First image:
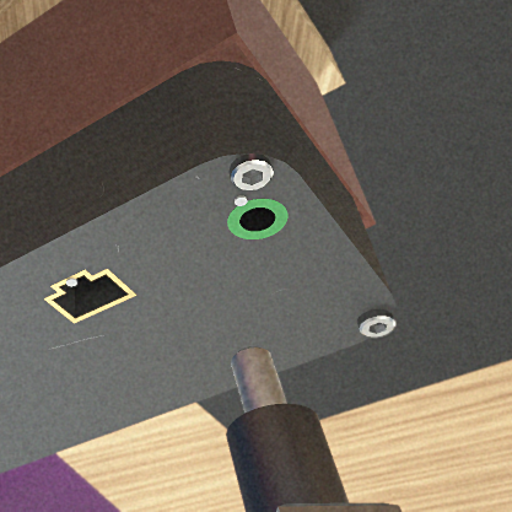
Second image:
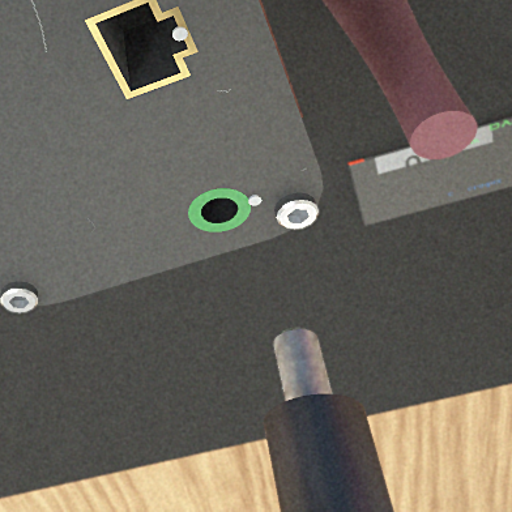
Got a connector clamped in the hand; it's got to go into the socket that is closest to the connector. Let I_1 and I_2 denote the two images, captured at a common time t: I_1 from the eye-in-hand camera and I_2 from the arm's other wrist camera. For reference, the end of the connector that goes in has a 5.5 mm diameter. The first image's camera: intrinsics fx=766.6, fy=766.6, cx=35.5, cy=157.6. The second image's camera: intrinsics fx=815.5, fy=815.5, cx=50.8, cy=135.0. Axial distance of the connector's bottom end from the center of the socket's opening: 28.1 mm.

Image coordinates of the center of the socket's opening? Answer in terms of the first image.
(257, 219)
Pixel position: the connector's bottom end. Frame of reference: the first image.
(249, 354)
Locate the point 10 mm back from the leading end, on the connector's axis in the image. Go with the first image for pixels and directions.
(270, 421)
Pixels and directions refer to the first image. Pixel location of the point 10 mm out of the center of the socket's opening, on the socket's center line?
(269, 265)
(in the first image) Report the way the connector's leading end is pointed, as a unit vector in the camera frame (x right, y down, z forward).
[-0.05, -0.66, 0.75]
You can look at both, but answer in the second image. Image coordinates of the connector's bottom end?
(294, 335)
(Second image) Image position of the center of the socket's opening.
(219, 210)
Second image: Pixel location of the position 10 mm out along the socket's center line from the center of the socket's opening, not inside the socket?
(230, 258)
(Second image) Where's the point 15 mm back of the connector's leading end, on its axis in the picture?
(321, 451)
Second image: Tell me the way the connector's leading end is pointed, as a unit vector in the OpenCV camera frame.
[0.00, -0.71, 0.71]
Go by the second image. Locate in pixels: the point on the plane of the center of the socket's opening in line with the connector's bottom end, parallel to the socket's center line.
(251, 182)
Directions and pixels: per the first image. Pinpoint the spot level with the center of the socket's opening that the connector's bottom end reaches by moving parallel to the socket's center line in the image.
(217, 207)
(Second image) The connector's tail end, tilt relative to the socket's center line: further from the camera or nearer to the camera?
Further
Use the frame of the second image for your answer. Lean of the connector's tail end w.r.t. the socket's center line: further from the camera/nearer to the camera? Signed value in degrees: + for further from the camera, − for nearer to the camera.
4
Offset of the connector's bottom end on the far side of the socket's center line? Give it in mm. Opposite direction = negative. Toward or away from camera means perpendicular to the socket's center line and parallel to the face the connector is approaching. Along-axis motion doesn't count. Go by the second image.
-4.6
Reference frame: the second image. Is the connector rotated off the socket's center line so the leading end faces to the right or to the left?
Right
